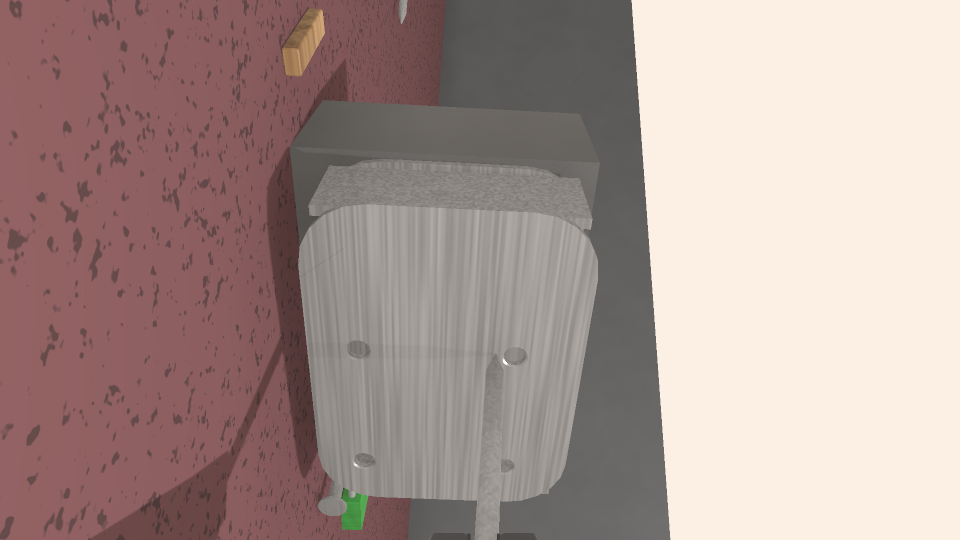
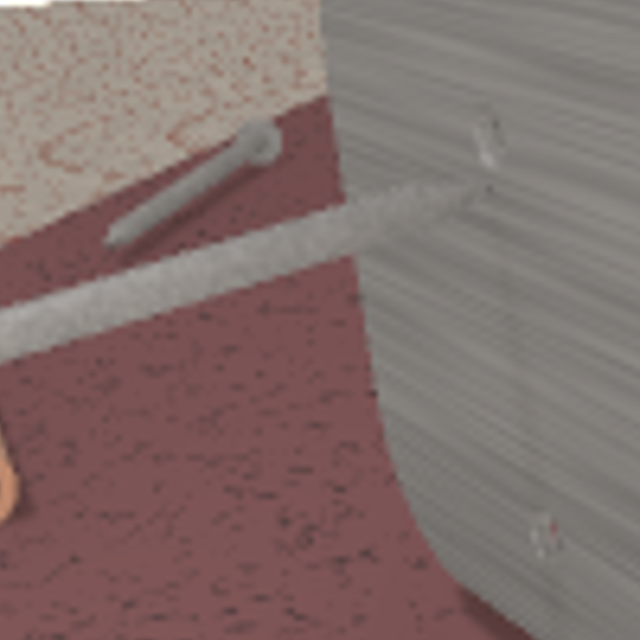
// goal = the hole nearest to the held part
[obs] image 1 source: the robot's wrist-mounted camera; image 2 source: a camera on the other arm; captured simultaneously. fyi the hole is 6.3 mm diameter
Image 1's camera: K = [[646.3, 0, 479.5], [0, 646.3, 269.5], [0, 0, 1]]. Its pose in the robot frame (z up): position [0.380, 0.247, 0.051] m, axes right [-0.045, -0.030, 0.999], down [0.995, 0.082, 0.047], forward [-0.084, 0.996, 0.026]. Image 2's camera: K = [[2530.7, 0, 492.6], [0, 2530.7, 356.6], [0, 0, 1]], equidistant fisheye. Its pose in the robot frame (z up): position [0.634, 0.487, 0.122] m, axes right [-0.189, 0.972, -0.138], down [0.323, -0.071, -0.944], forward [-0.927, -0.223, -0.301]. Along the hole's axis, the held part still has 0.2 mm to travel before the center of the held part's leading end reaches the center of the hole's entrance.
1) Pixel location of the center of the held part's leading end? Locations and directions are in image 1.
(495, 354)
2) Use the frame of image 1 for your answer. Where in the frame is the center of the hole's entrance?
(515, 357)
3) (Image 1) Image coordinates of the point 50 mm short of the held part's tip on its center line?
(488, 500)
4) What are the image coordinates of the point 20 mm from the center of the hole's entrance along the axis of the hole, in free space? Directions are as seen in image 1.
(518, 406)
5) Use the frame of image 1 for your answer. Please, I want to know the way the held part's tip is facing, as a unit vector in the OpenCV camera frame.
[0.05, -0.52, 0.86]
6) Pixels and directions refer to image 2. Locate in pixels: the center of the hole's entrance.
(487, 134)
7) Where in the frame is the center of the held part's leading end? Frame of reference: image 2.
(489, 185)
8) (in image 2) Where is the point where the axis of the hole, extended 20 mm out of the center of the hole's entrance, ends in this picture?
(305, 178)
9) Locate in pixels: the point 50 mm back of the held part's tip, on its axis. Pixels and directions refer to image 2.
(28, 327)
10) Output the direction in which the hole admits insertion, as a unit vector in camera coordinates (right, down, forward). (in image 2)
[0.90, -0.25, 0.36]
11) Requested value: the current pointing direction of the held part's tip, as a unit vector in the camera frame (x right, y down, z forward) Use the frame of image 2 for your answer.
[0.89, -0.29, 0.35]
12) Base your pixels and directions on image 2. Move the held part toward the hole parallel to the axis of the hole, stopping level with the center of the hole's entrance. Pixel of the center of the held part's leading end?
(491, 185)
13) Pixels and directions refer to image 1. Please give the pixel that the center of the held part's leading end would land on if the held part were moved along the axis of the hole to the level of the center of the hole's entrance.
(495, 354)
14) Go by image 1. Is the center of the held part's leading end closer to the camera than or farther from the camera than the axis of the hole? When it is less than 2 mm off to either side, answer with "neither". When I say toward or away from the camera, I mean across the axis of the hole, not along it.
neither
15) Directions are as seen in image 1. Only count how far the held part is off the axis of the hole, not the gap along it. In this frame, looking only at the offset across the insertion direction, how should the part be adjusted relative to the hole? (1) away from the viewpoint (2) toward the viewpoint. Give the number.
1
